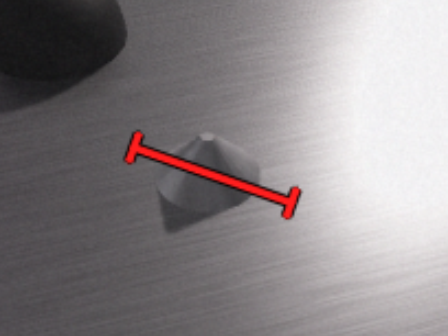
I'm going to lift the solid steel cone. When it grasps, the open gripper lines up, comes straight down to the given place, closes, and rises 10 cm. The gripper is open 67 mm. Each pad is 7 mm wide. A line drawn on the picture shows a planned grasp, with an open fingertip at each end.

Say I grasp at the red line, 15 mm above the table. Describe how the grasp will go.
The fingers miss it, and close on air.
